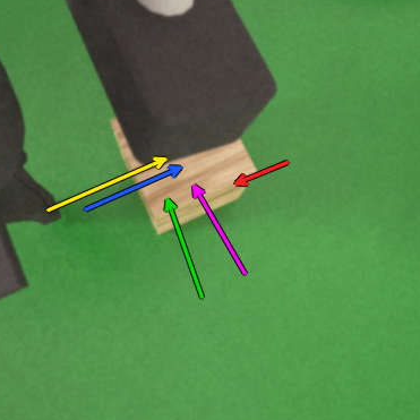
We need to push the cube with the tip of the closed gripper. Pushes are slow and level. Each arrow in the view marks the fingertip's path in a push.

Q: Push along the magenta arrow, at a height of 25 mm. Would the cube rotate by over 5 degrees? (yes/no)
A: no

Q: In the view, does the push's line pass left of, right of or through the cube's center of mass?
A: Through it

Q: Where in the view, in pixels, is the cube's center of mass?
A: [181, 163]

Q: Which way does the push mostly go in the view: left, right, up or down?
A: up

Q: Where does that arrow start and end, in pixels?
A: From [244, 273] to [194, 186]
